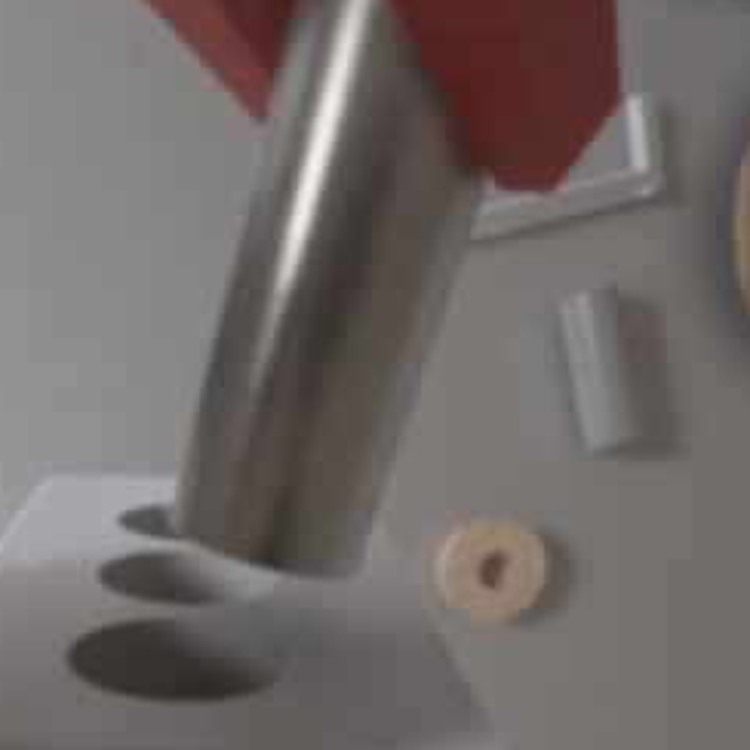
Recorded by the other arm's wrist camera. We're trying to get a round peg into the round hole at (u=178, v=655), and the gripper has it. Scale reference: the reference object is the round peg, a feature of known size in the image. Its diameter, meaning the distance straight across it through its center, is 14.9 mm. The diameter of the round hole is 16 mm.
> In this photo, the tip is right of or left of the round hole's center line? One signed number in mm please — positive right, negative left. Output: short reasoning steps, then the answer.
Tip at (263, 543), round hole at (178, 655)
Gap along the axis ≈ 6.1 mm
Pushed straight in, it lands at (258, 619)
Its miss has a component of 78.5 px right
Scale that way ≈ 13.41 px/mm
Offset = 78.5 / 13.41 = 5.9 mm
Answer: 5.9
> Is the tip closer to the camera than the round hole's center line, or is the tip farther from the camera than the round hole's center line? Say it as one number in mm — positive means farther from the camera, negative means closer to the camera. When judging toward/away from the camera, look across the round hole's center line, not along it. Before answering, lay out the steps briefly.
Tip at (263, 543), round hole at (178, 655)
Gap along the axis ≈ 6.1 mm
Pushed straight in, it lands at (258, 619)
Its miss has a component of 40.0 px farther from the camera
Scale that way ≈ 4.75 px/mm
Offset = 40.0 / 4.75 = 8.4 mm
Answer: 8.4
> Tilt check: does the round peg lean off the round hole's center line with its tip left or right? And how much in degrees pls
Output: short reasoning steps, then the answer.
Tip at (263, 543)
30 mm back along its center line: (392, 94)
If it were straight, that would be at (295, 80)
The difference has a component of 99.7 px right
At about 15.99 px/mm, that's 99.7 / 15.99 = 6.2 mm
Its rear end leans asin(6.2 / 30) = 12° that way, so its tip points left
Answer: Left, 12°
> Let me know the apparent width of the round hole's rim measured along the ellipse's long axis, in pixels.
224 px
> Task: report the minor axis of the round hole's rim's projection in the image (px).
84 px
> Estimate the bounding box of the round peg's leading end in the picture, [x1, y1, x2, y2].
[168, 512, 359, 579]
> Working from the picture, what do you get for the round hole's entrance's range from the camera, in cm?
7.2 cm
